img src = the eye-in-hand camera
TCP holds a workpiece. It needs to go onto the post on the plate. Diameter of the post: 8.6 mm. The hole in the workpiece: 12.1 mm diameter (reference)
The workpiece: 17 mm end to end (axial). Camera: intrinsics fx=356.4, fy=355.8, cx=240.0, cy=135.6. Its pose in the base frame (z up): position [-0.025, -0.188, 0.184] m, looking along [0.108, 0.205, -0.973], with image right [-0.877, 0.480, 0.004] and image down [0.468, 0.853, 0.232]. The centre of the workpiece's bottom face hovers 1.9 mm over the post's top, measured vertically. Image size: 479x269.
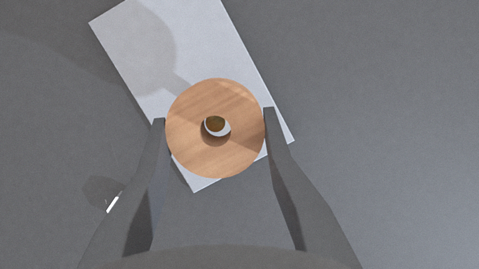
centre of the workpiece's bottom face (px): (218, 122)
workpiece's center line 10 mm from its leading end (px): (216, 127)
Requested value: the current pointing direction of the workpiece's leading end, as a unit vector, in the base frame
[-0.02, 0.01, -1.00]
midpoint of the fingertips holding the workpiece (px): (216, 127)
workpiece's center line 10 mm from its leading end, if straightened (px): (217, 127)
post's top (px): (215, 122)
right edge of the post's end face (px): (225, 122)
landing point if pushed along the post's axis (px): (218, 121)
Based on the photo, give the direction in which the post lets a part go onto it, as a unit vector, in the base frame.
[0.00, 0.00, -1.00]
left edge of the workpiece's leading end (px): (174, 122)
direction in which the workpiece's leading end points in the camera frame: [0.02, -0.23, 0.97]
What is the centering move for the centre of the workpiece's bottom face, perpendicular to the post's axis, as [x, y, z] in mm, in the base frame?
[1.5, -0.3, 0.0]
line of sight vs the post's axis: 12°
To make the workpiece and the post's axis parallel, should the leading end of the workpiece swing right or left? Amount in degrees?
1° left
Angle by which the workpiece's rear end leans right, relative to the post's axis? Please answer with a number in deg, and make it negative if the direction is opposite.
-1
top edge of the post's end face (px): (215, 112)
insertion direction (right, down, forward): [0.00, -0.23, 0.97]
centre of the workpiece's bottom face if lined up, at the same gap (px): (215, 123)
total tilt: 1°
